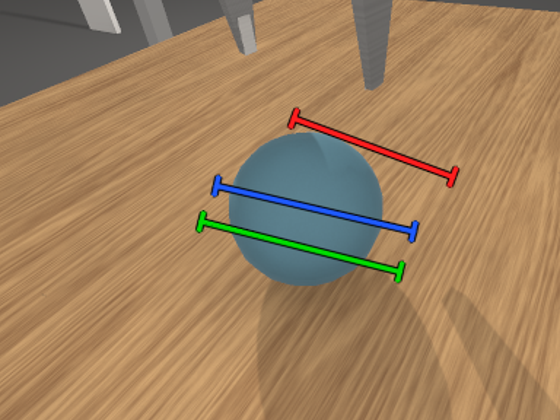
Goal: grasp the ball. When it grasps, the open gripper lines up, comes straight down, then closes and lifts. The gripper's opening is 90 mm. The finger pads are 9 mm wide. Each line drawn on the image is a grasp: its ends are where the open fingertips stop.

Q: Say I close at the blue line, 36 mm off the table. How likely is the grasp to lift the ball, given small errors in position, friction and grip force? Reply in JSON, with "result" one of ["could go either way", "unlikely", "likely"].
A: {"result": "likely"}
